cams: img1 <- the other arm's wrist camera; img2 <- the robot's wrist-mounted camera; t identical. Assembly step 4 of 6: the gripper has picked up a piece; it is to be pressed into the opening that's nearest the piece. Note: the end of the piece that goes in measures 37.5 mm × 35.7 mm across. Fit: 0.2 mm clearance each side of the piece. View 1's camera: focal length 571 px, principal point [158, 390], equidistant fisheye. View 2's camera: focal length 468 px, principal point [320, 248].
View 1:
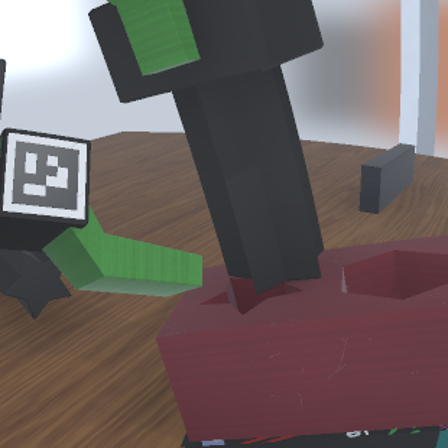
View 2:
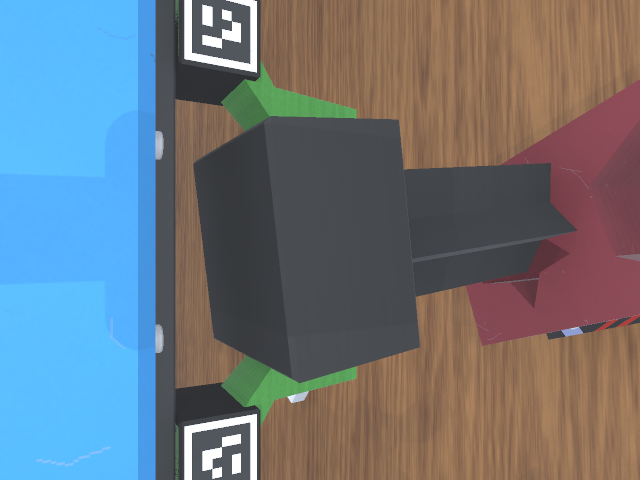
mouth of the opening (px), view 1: [252, 290]
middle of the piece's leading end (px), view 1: [280, 270]
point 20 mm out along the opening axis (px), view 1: [239, 237]
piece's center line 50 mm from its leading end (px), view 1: [246, 138]
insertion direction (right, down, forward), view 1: [0.29, 0.83, 0.47]
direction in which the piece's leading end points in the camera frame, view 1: [0.31, 0.78, 0.54]
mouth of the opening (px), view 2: [516, 253]
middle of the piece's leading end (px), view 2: [524, 214]
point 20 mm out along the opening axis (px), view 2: [476, 256]
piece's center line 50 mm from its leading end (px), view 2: [415, 228]
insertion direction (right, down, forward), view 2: [0.88, -0.04, 0.48]
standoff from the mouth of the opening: 2.0 mm
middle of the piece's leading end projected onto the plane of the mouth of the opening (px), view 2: [528, 214]
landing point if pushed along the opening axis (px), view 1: [281, 275]
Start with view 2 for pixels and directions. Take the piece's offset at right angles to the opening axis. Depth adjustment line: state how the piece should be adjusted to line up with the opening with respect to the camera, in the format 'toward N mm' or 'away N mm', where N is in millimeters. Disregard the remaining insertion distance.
away 5.2 mm
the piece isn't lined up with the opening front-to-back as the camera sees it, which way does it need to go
back, away from the camera
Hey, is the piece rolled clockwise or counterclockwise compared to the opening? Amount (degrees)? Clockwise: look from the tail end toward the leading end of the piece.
clockwise, 18.6°
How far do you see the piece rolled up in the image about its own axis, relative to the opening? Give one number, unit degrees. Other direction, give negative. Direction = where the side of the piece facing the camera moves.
-18.6
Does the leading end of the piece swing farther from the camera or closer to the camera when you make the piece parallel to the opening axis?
closer
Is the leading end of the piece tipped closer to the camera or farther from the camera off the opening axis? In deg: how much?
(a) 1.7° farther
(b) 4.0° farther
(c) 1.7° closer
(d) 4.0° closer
a
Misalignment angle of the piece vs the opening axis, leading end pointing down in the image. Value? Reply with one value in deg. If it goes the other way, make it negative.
-4.5
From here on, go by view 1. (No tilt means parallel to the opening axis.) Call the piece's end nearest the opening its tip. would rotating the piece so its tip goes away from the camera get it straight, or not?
no
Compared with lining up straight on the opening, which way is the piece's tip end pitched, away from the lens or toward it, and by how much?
Away from the lens, 4.7°
